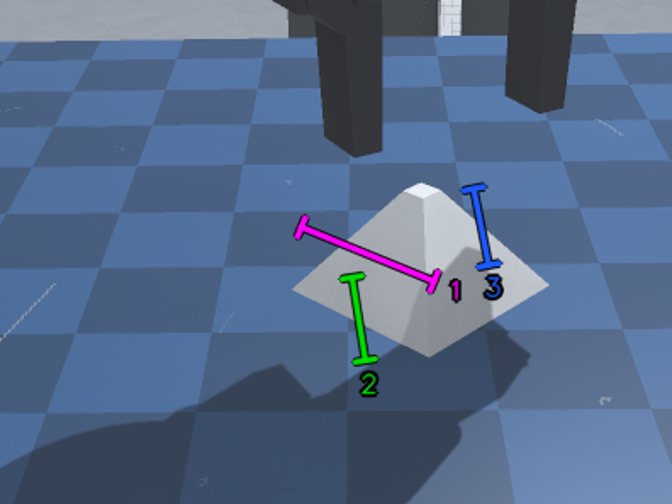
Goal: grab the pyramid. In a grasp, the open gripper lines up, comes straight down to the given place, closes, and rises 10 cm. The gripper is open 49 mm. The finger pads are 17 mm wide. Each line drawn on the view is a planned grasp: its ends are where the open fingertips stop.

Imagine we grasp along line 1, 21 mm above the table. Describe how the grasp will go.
The fingers miss it, and close on air.
